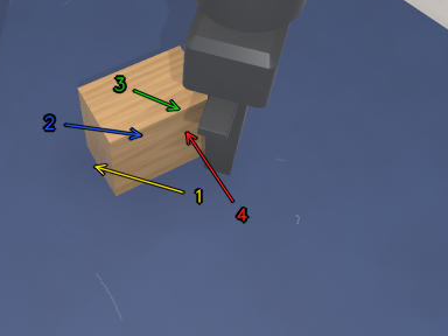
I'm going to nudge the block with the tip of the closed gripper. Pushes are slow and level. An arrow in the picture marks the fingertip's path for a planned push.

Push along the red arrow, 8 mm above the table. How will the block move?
It slides, and turns counterclockwise by about 30° (seen from above).
